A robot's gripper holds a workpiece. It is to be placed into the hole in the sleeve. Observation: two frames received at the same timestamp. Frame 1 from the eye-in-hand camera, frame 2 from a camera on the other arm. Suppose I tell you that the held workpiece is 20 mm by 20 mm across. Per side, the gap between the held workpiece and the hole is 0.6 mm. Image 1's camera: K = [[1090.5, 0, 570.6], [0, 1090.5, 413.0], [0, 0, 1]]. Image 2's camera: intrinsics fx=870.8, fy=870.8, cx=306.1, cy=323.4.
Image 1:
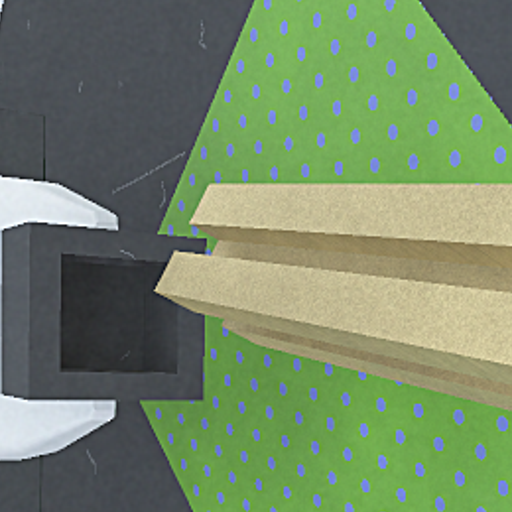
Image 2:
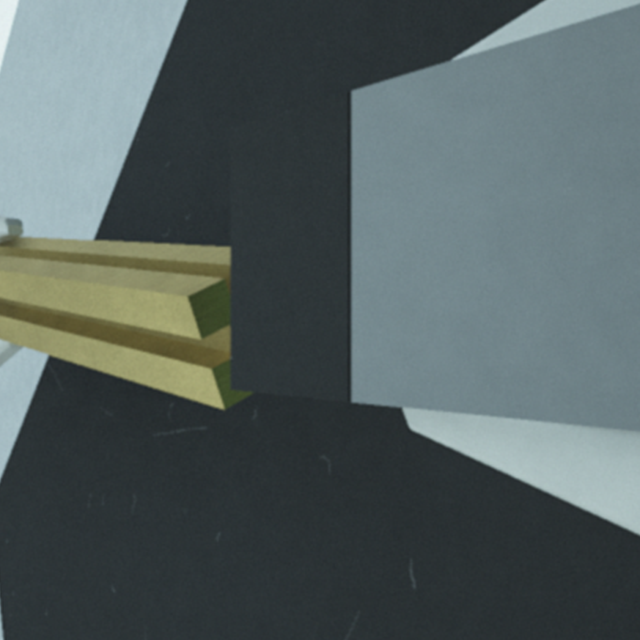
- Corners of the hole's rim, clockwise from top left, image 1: [61, 253], [179, 263], [177, 373], [59, 371]
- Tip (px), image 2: [254, 328]

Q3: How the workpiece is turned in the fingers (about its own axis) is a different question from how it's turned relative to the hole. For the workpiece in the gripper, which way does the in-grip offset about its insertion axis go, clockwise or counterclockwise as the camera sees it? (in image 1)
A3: clockwise

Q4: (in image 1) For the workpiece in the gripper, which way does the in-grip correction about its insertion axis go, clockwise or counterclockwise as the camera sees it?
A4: counterclockwise
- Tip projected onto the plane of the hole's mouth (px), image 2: [380, 329]
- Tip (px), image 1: [234, 266]
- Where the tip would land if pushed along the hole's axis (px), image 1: [172, 273]
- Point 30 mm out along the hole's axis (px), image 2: [204, 274]
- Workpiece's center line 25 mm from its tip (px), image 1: [300, 275]
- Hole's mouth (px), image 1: [121, 315]

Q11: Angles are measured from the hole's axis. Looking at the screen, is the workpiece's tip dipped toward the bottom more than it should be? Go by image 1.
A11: No

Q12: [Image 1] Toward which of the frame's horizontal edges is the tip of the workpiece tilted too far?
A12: Toward the top edge

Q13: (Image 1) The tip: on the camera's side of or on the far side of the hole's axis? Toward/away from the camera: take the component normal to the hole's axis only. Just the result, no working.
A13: Far side

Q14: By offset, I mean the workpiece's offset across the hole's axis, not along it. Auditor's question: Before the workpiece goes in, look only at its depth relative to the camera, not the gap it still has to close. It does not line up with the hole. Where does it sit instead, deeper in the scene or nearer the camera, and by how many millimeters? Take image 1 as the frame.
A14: Deeper in the scene, 10.4 mm
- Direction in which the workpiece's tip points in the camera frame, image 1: [-0.64, -0.16, 0.75]

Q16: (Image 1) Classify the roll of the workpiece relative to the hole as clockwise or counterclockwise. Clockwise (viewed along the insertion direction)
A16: Clockwise
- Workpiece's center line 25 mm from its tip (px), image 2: [177, 315]
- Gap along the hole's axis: 29.4 mm
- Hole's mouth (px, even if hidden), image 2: [329, 264]
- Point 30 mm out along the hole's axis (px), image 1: [179, 314]

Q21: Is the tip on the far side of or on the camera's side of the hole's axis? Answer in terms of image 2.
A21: Far side

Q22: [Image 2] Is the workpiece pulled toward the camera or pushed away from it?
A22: pushed

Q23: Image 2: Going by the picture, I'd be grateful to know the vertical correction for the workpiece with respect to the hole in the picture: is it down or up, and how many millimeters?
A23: Up, 9.0 mm

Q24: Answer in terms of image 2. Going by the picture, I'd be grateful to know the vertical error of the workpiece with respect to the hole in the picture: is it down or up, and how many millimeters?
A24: Down, 9.0 mm
